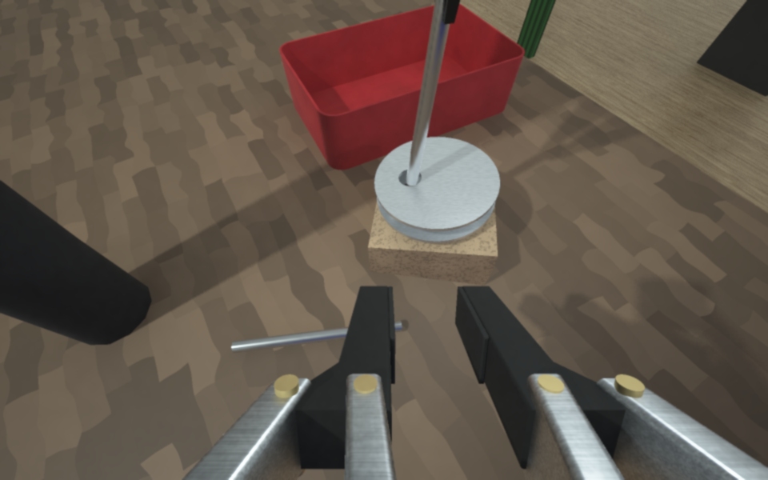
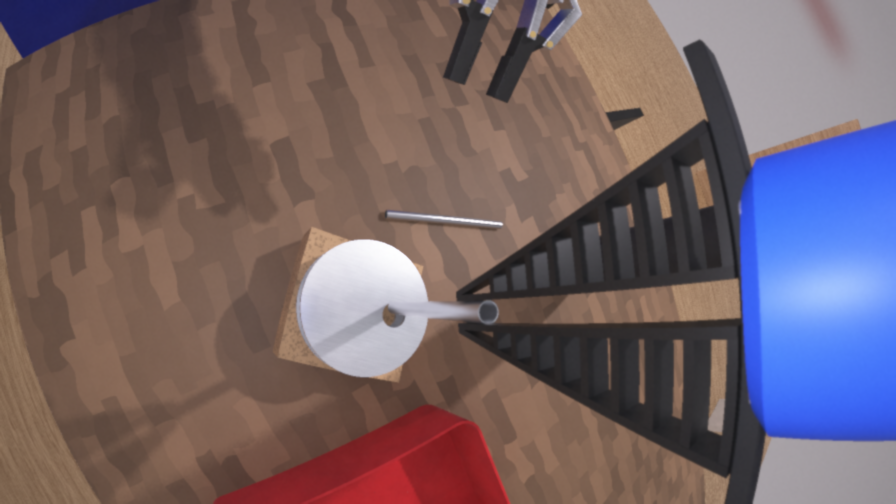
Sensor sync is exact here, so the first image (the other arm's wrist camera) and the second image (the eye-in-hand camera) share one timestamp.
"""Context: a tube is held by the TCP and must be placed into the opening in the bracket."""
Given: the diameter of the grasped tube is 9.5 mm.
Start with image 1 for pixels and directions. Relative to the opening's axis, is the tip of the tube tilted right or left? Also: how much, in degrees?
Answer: Left, 9 degrees
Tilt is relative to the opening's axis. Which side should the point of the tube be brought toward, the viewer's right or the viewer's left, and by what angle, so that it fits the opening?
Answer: The viewer's right, 9°
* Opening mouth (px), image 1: (410,177)
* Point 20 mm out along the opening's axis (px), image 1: (409,159)
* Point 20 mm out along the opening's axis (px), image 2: (406,315)
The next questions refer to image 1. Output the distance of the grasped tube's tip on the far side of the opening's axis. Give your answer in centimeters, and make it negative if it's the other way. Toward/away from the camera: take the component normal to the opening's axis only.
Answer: -0.55
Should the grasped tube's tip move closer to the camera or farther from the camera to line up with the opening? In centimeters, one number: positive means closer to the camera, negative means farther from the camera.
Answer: -0.55
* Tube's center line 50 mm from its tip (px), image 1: (421,128)
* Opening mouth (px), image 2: (394,315)
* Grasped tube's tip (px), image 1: (411,181)
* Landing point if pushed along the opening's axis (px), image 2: (393,307)
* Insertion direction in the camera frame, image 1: [0.09, 0.54, 0.83]
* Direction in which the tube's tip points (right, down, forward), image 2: [-0.40, 0.11, 0.91]
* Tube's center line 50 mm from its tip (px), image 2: (415,308)
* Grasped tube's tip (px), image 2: (393,307)
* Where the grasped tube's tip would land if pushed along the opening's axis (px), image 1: (411,182)
